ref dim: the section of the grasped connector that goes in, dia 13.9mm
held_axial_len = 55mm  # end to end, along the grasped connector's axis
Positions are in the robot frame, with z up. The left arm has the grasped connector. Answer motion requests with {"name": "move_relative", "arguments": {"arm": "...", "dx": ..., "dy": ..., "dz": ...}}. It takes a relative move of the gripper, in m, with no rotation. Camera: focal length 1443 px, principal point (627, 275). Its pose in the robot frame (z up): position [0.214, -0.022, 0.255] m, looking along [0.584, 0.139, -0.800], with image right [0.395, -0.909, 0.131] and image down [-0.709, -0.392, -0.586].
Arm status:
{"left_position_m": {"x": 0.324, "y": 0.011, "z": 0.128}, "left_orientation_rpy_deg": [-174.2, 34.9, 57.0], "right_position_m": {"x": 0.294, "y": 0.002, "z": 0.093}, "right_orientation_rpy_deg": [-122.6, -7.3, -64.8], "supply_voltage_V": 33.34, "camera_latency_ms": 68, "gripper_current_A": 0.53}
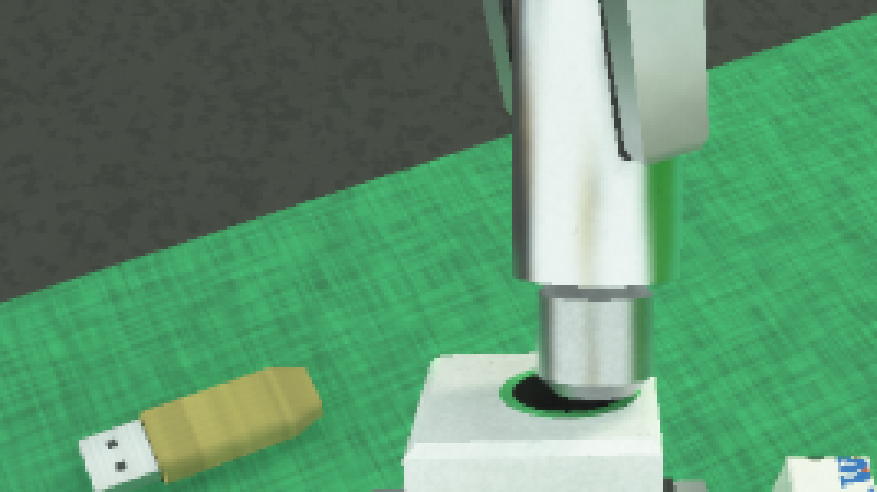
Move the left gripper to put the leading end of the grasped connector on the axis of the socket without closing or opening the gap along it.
{"name": "move_relative", "arguments": {"arm": "left", "dx": 0.002, "dy": 0.004, "dz": -0.003}}
